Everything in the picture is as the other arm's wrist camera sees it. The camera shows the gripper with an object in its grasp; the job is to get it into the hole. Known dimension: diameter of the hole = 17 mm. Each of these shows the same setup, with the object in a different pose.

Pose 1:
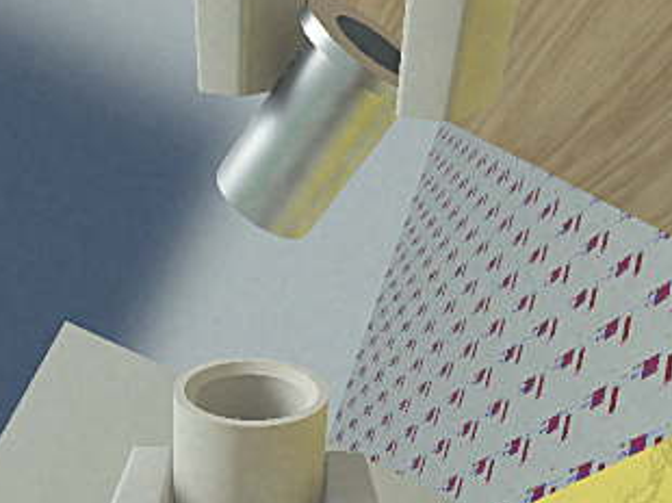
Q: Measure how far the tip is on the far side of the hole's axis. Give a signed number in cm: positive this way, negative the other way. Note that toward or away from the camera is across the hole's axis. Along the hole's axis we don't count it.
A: 0.2
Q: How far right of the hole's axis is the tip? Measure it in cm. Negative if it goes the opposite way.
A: 0.1
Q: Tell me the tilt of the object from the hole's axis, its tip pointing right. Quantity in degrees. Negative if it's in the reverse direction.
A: -30
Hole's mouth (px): (251, 389)
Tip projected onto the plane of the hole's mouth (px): (258, 384)
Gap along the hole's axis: 2.9 cm

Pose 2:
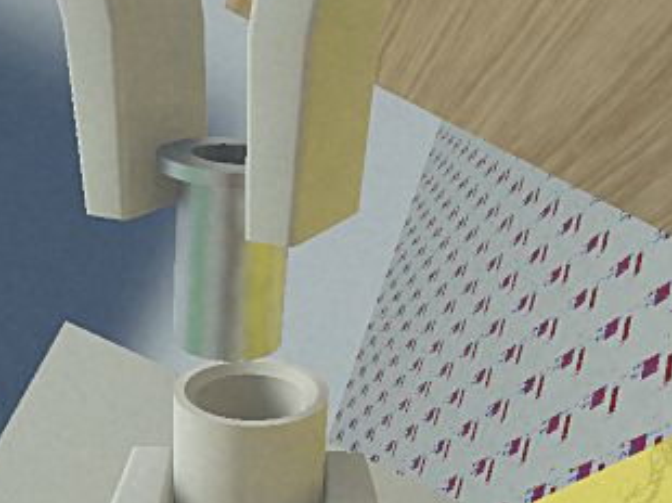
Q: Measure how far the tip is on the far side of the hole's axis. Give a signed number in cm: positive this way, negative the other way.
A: -0.3
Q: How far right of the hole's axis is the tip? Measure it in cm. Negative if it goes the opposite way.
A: -0.4
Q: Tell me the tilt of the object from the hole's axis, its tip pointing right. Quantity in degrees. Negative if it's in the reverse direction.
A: -2
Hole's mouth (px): (251, 389)
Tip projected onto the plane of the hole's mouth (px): (226, 397)
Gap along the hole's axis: 0.9 cm

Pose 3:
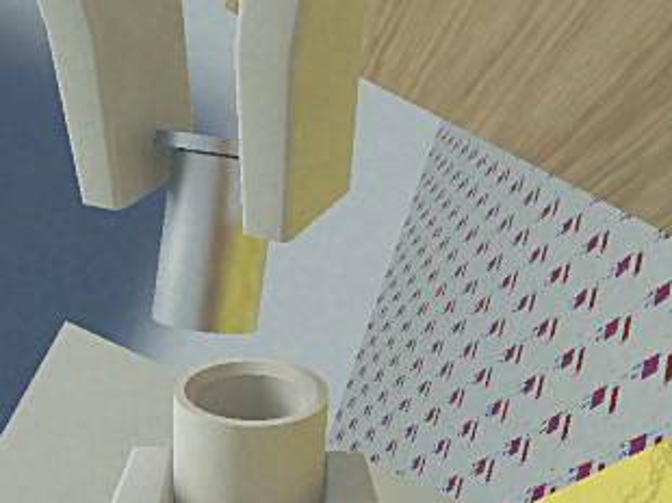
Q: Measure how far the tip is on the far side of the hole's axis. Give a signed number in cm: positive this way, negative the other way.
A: 0.2
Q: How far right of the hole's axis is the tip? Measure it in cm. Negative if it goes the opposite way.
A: -0.7
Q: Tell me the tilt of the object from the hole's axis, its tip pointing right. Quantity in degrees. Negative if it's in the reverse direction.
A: -7
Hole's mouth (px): (251, 389)
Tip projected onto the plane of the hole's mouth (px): (204, 381)
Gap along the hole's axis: 1.0 cm
